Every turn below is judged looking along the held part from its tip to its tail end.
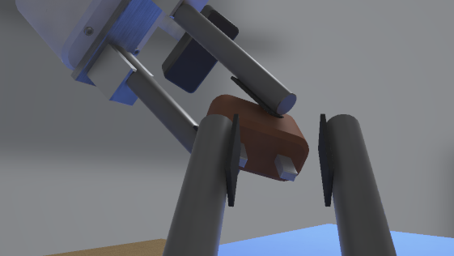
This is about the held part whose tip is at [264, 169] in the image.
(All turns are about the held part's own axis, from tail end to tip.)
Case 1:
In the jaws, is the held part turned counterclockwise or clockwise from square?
Counterclockwise

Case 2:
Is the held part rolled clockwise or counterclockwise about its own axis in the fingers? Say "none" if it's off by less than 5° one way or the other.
Counterclockwise
